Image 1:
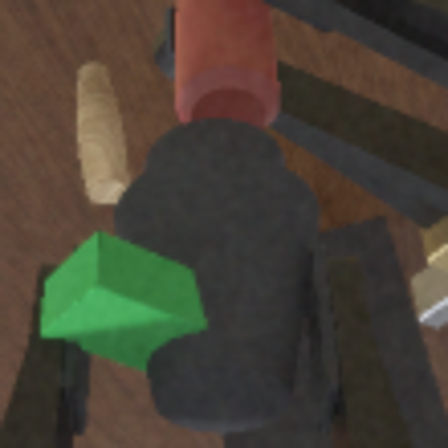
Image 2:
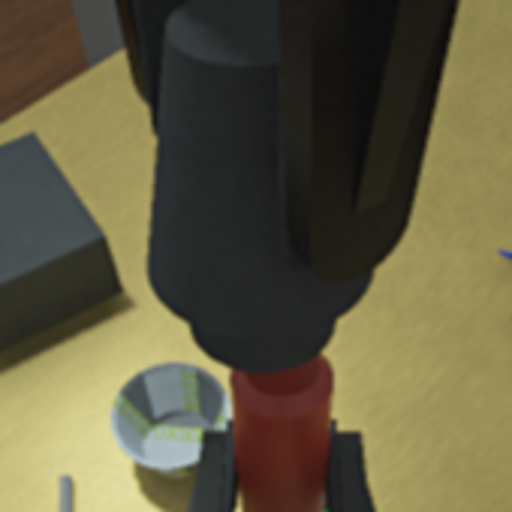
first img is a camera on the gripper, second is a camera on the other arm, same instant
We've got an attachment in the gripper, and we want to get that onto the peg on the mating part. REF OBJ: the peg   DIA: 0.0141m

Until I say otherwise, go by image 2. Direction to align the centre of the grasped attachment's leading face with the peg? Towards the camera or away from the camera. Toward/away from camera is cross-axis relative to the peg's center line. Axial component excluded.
Towards
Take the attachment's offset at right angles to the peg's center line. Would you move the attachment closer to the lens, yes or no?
Yes
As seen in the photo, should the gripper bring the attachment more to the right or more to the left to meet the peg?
It should bring it more to the right.
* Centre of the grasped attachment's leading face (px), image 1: [214, 165]
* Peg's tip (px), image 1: [228, 115]
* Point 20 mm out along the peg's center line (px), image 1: [233, 232]
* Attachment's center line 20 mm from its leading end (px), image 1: [218, 292]
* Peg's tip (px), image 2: [281, 366]
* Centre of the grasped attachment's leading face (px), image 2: [262, 319]
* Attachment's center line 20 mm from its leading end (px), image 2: [258, 175]
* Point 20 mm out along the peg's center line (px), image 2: [282, 242]
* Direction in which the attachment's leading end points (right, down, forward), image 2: [0.02, 0.62, 0.79]
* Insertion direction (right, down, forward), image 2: [0.02, 0.62, 0.79]
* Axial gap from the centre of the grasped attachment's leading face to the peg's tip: 7.6 mm
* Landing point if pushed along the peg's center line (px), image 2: [263, 362]
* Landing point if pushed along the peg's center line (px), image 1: [213, 124]
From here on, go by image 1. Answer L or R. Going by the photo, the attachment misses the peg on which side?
L
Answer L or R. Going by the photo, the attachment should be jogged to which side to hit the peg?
R
